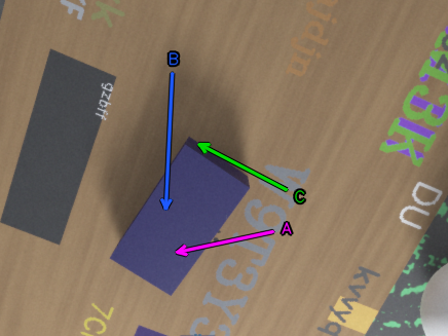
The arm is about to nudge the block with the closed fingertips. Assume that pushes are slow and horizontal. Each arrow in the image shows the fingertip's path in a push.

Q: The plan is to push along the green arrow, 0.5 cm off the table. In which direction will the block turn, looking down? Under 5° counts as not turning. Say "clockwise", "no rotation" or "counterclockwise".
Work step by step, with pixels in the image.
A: The push goes from (286, 189) to (199, 144).
In the image, it goes mostly left.
The center of mass is at (180, 216). Projected to the push's height, it's at (181, 211).
The push's line passes above the center of mass.
Pushing left, above the center of mass, turns it counterclockwise.
Answer: counterclockwise
